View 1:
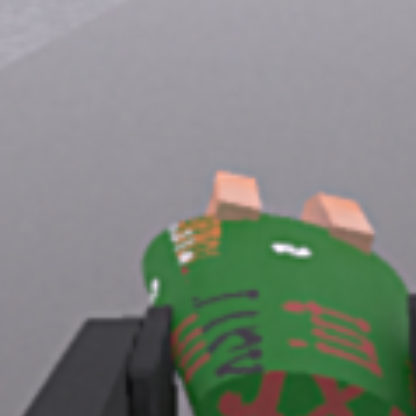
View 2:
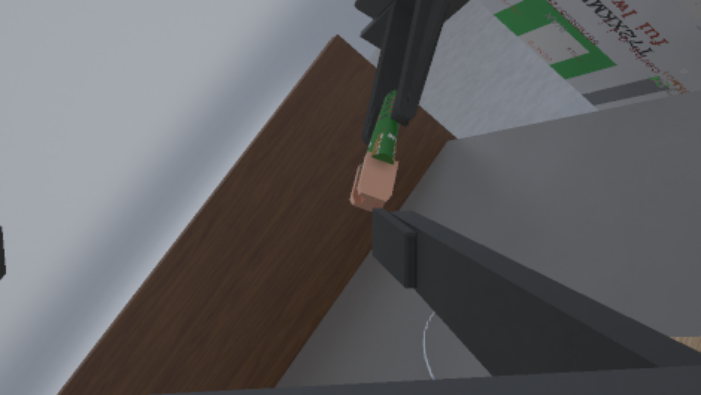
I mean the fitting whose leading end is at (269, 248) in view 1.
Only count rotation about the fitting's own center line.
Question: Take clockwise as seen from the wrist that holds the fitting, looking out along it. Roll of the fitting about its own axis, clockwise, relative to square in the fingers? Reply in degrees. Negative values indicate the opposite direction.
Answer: +16

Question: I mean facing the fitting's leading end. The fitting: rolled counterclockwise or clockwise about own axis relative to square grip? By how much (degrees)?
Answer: 16° counterclockwise
